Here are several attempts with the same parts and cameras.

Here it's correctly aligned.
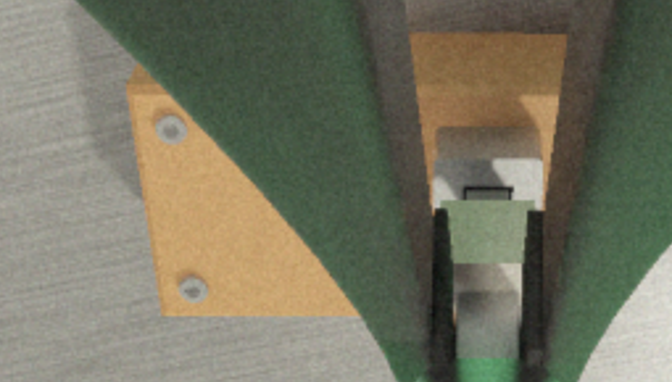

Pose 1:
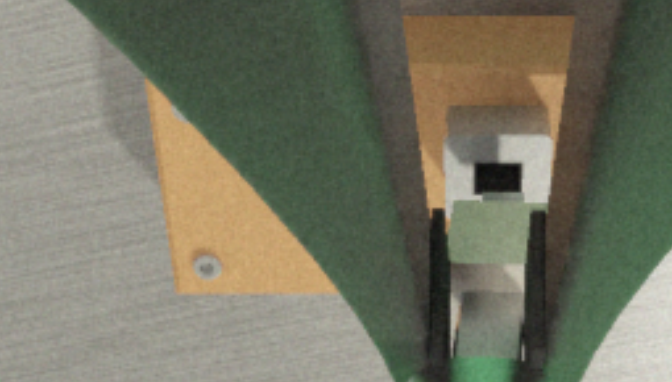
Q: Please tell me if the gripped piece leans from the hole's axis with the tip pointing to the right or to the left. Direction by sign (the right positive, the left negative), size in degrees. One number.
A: 3

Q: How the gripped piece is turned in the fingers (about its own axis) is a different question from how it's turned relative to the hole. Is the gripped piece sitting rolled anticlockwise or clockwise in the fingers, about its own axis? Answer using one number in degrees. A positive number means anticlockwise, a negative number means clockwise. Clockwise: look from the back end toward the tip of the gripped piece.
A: 0

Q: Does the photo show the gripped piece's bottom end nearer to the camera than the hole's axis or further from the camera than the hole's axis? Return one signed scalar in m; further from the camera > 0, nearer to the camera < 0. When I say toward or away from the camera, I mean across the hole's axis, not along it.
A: 0.0011
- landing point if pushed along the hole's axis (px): (503, 186)

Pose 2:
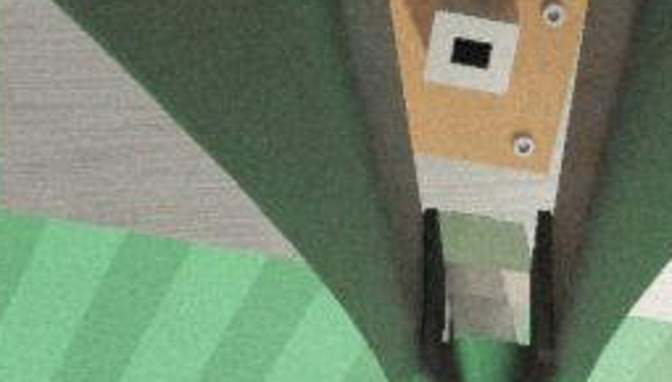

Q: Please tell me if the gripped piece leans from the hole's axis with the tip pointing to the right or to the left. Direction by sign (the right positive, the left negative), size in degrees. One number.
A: -3

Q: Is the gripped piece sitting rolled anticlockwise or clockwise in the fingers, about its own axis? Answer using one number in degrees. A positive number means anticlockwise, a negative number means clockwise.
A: -11

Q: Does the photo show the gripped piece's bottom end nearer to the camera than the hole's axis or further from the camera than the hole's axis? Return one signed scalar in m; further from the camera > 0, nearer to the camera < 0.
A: 0.0012
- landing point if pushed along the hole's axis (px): (472, 60)

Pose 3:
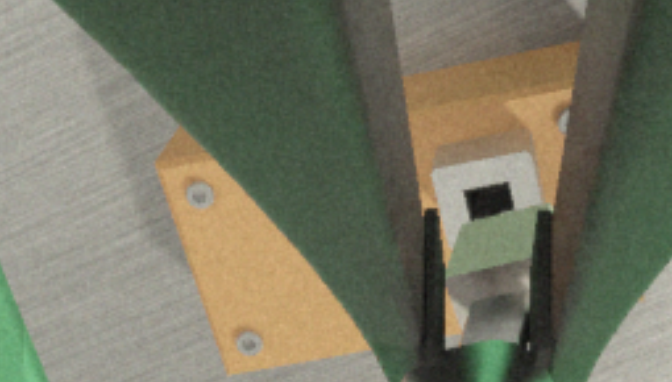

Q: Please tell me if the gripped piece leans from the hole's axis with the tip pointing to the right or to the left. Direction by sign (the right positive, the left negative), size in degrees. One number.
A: 6

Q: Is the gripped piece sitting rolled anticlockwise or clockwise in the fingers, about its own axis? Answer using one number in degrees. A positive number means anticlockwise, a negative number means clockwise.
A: 18

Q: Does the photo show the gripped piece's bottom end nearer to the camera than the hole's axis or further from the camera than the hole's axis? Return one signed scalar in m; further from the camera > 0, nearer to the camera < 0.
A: -0.0019
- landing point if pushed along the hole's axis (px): (524, 189)
